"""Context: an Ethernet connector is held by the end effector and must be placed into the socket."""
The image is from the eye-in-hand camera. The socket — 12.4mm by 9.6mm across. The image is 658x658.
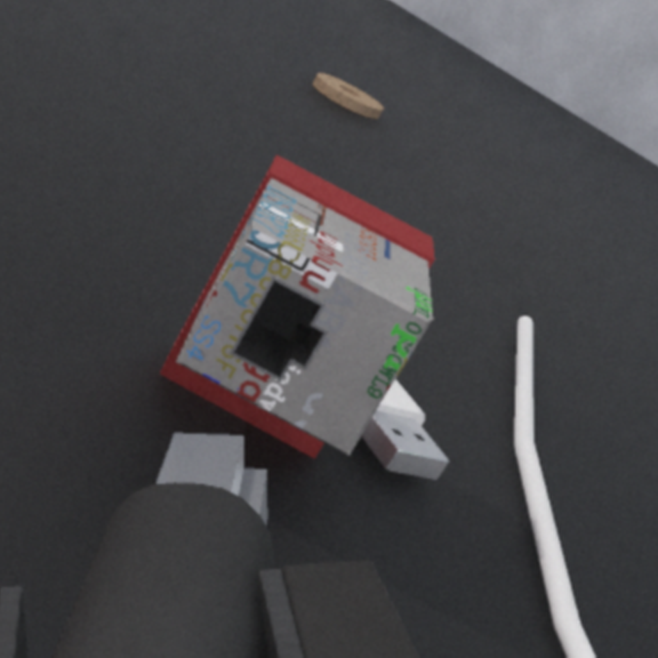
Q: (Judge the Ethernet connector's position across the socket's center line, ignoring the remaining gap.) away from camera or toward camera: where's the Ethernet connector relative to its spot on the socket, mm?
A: toward camera, 3 mm
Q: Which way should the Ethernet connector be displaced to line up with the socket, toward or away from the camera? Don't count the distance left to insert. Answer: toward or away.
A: away
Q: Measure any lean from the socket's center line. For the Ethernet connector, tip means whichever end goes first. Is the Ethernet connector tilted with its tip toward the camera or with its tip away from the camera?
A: It's tilted 3.5° with its tip away from the camera.
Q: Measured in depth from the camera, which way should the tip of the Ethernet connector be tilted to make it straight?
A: Toward the camera
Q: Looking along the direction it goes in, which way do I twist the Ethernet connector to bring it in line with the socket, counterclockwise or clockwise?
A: Twist it 28.2° clockwise.
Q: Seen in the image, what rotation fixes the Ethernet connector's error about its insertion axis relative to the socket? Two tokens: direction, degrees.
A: clockwise 28.2
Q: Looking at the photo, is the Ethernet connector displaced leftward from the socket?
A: Yes
